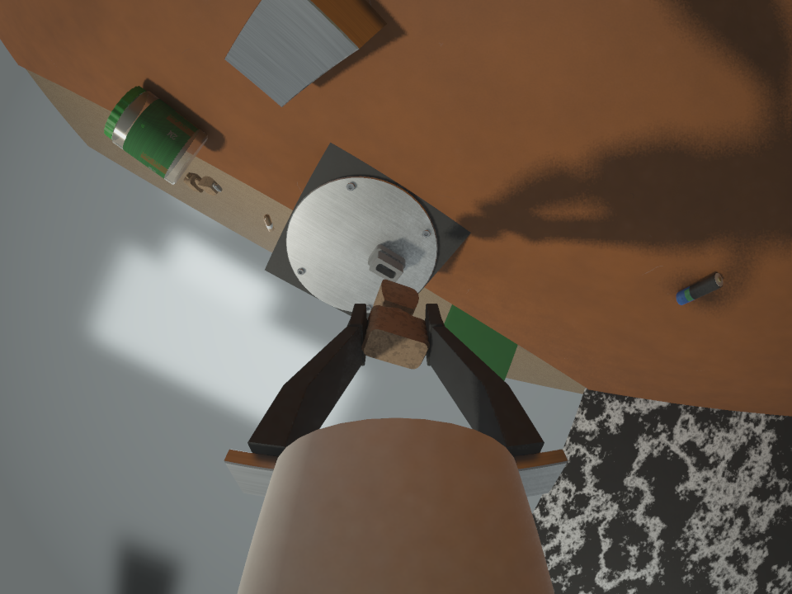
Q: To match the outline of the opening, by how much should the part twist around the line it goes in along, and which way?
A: Clockwise, 13.8°.
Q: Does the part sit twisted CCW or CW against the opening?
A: It sits twisted 13.8° CCW.
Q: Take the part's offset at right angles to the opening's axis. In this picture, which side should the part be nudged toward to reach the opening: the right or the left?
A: It should be nudged toward the left.
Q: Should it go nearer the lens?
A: No
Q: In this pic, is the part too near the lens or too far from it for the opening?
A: Too near
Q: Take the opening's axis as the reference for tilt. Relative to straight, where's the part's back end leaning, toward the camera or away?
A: It's leaning toward the camera.
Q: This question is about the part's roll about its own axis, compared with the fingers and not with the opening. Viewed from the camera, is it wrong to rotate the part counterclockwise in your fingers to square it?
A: No
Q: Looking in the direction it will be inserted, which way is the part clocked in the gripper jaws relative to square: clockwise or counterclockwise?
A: Clockwise
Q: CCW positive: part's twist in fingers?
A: -20.0°
